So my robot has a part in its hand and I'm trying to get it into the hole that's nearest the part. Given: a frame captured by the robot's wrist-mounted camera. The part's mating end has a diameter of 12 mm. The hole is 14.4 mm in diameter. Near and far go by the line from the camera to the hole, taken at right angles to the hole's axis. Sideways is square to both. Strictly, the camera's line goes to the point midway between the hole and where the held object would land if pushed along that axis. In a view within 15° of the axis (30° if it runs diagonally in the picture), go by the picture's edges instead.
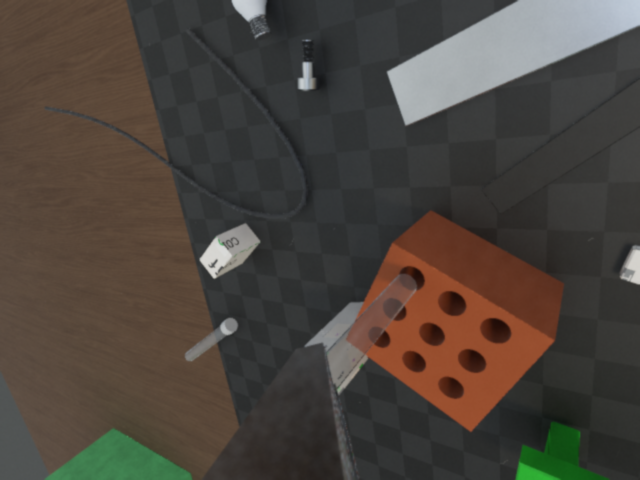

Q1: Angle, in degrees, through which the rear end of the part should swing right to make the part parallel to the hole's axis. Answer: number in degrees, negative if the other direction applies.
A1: 0
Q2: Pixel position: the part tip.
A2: [406, 283]
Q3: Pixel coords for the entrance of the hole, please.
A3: [411, 278]
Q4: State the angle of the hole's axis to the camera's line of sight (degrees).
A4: 33
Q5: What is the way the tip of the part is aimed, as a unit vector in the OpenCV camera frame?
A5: [0.53, -0.34, 0.78]
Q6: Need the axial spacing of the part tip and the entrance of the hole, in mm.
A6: 6.7
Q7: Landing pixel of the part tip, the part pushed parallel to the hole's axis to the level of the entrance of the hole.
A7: [410, 278]
